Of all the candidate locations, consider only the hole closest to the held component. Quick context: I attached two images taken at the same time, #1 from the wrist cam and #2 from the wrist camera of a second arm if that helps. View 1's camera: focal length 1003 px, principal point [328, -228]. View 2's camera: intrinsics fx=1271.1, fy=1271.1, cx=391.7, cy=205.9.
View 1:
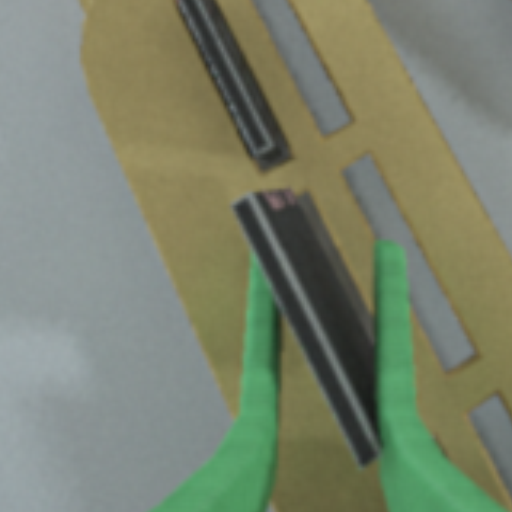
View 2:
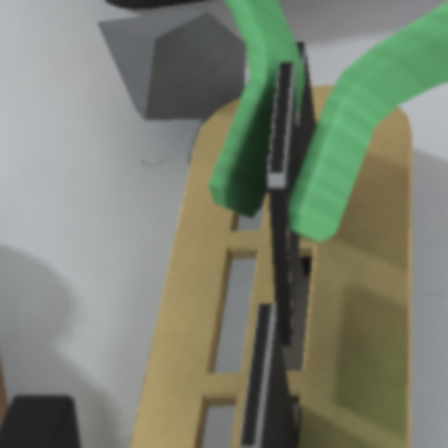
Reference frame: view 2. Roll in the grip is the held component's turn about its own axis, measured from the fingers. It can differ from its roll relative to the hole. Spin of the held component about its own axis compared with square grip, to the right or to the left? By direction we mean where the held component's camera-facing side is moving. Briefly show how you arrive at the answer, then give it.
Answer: Across its leading end, its midline runs from [282, 285] to [296, 286]
Square in the fingers, that would run from [283, 283] to [295, 288]
So it's rolled about 30° to the right
So: right
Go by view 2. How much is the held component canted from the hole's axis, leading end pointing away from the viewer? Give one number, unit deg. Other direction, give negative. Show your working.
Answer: If it were straight, the held component would be seen about 47° from end-on
It's seen about 44° from end-on
Its tail end leans 47 - 44 = 3° toward the viewer, so its leading end points away from the viewer
So: 3
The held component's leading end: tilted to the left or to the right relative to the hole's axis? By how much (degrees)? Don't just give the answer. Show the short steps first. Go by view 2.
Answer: Leading end at [289, 286]
30 mm back along its center line: [282, 126]
If it were straight, that would be at [262, 122]
The difference has a component of 18.9 px to the right
At about 7.62 px/mm, that's 18.9 / 7.62 = 2.5 mm
Its tail end leans asin(2.5 / 30) = 5° that way, so its leading end points to the left
So: 5° left
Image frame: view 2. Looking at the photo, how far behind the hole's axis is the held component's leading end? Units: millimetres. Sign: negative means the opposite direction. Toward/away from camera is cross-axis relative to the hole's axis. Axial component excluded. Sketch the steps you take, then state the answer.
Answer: Leading end at [289, 286], hole at [293, 303]
Gap along the axis ≈ 6.0 mm
Pushed straight in, it lands at [294, 314]
Its miss has a component of 10.7 px toward the viewer
Scale that way ≈ 4.64 px/mm
Offset = 10.7 / 4.64 = 2.3 mm
So: -2.3
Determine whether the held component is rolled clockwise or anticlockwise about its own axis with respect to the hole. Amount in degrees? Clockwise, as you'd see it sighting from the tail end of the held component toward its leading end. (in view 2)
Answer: 1° anticlockwise
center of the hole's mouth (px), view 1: [343, 299]
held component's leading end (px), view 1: [333, 286]
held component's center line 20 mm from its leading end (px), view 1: [315, 308]
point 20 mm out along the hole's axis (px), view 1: [346, 318]
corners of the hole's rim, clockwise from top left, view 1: [278, 207], [308, 189], [413, 397], [382, 418]
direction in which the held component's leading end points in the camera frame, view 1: [0.09, 0.37, 0.93]
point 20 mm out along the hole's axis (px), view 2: [277, 203]
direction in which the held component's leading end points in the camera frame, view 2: [-0.02, 0.74, 0.67]
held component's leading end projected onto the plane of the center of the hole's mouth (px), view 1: [332, 282]
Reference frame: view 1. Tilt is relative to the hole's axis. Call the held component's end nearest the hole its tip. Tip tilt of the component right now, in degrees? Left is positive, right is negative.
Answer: -5°
